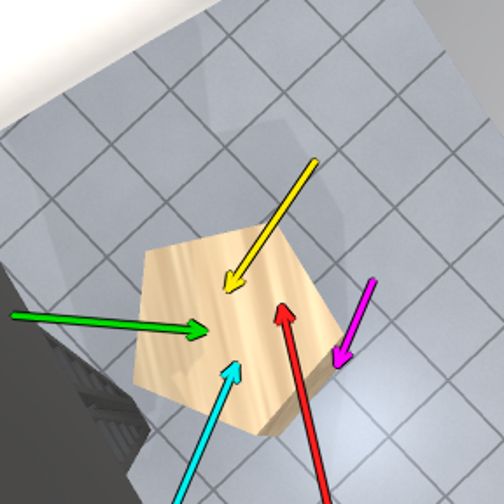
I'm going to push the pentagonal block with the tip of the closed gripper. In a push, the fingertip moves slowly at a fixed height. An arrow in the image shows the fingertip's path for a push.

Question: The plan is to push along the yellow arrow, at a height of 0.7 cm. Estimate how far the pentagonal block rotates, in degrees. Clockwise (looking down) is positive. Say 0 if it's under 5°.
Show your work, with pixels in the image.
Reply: The push goes from (315, 161) to (228, 289).
In the image, it goes mostly down.
The center of mass is at (246, 337). Projected to the push's height, it's at (254, 344).
The push's line passes left of the center of mass.
Pushing down, left of the center of mass, turns it counterclockwise.
Answer: -16
